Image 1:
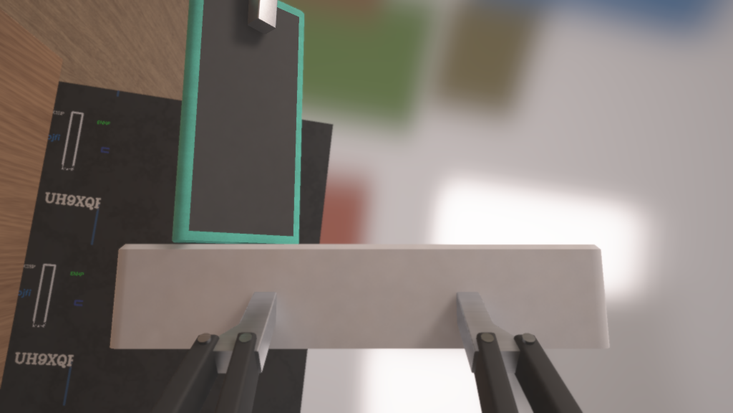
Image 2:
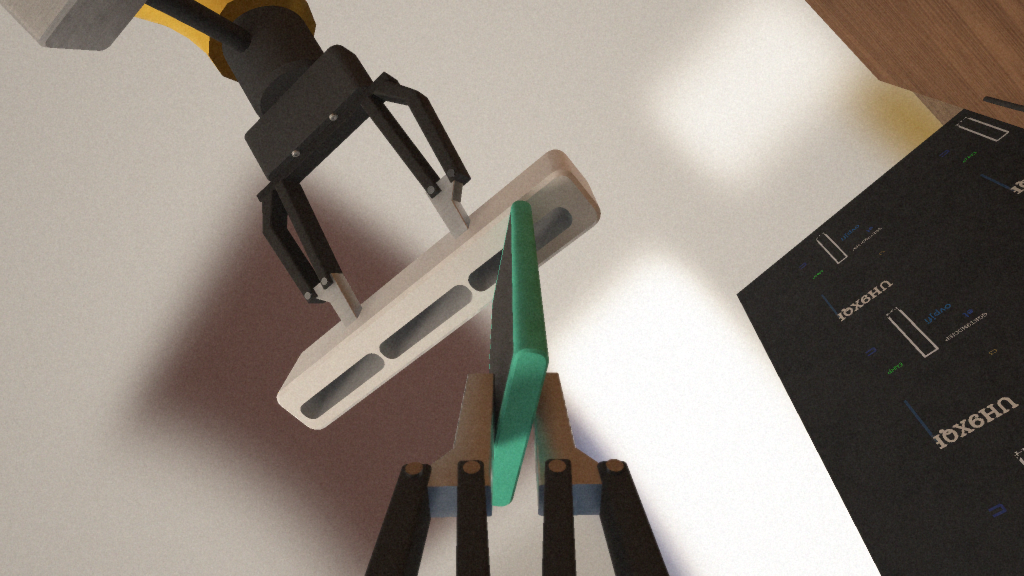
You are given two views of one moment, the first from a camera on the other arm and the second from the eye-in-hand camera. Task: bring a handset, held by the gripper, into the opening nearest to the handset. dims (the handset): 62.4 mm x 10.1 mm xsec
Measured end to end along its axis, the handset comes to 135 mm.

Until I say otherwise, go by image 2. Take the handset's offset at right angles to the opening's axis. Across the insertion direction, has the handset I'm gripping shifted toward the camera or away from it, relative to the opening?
It has shifted away from the camera.

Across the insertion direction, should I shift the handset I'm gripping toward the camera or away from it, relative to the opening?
I should shift it toward the camera.

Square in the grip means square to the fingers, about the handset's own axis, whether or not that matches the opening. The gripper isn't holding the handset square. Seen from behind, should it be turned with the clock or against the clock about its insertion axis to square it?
It should be turned against the clock.

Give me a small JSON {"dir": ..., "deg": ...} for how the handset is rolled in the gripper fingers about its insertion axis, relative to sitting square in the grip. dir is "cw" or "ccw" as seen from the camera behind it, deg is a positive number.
{"dir": "cw", "deg": 11.6}

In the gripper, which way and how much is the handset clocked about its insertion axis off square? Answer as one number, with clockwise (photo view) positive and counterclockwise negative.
11.6°

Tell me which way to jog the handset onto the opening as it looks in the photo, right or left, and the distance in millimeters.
Right, 4 millimeters

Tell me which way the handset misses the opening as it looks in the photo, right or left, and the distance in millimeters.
Left, 4 millimeters

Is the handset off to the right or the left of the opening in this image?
The left

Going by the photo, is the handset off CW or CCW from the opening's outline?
It's off 39.3° CCW.

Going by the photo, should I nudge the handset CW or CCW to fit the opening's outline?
Nudge it 39.3° CW.
